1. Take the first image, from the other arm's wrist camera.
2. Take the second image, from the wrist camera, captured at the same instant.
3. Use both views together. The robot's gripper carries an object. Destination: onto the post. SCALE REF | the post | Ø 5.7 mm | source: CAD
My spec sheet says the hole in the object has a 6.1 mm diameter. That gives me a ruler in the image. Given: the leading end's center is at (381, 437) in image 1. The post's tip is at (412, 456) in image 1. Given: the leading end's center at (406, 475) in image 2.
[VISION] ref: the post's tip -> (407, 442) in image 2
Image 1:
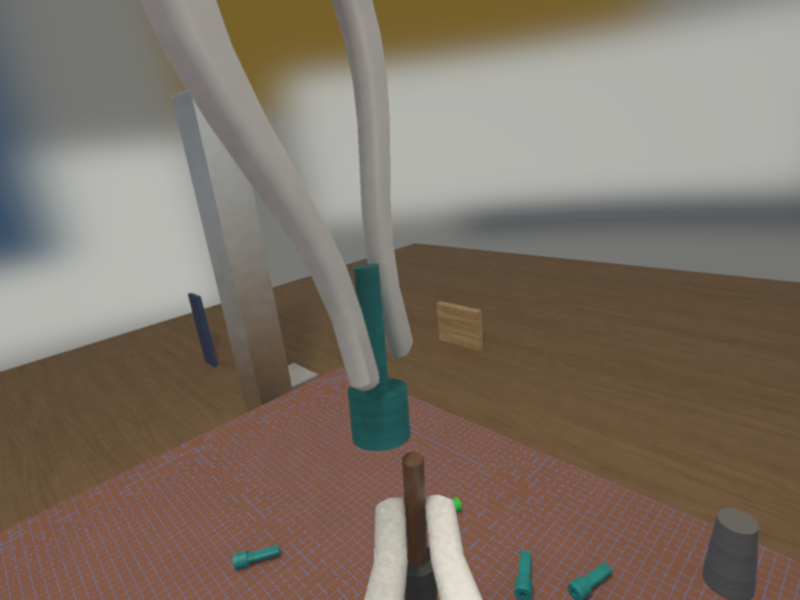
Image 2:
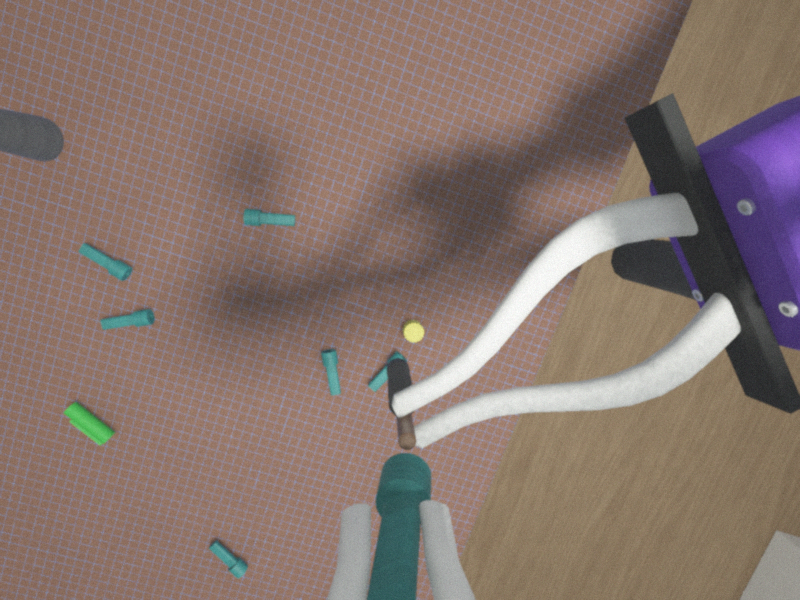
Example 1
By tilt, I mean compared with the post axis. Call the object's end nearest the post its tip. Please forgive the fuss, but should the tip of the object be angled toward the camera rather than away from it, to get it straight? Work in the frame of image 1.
No

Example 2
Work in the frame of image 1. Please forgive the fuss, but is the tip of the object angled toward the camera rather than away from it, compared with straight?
Yes

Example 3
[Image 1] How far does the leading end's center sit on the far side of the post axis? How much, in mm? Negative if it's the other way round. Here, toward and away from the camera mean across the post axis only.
4.8

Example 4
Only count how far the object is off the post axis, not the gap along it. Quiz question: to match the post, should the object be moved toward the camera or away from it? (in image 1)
Toward it

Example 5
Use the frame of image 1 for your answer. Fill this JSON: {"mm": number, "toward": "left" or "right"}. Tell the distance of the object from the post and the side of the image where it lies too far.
{"mm": 7.7, "toward": "left"}

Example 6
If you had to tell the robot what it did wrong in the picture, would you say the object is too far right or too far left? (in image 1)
I'd say it's too far left.

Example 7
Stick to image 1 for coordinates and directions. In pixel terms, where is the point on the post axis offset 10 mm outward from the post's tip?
(411, 422)

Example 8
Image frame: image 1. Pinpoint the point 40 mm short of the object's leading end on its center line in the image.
(368, 285)

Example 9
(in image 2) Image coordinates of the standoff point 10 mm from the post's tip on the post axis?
(409, 457)

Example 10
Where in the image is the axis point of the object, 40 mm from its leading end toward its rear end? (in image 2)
(393, 581)

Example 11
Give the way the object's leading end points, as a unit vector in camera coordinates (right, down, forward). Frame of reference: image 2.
[0.08, -0.22, 0.97]

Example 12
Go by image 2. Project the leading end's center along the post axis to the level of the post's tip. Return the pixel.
(405, 470)

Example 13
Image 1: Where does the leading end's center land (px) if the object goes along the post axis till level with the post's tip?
(382, 446)
